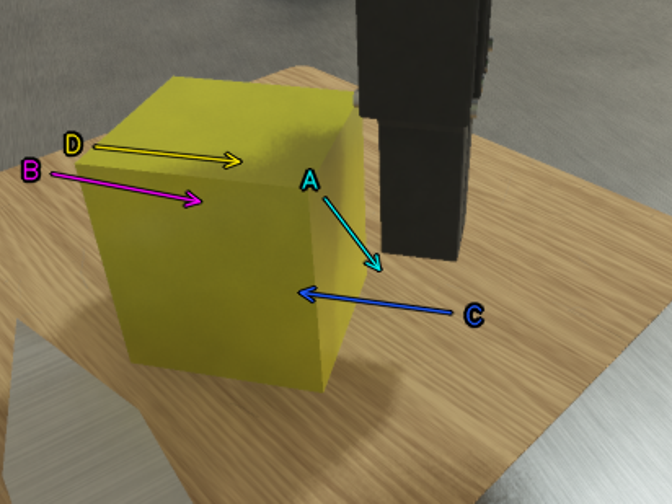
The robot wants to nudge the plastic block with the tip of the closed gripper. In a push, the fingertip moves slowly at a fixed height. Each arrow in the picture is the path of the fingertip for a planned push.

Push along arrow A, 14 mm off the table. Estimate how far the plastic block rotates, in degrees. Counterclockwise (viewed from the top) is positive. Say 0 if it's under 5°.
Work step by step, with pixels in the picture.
The push goes from (325, 198) to (379, 269).
In the picture, it goes mostly down.
The center of mass is at (245, 228). Projected to the push's height, it's at (253, 283).
The push's line passes right of the center of mass.
Pushing down, right of the center of mass, turns it clockwise.
Answer: -41
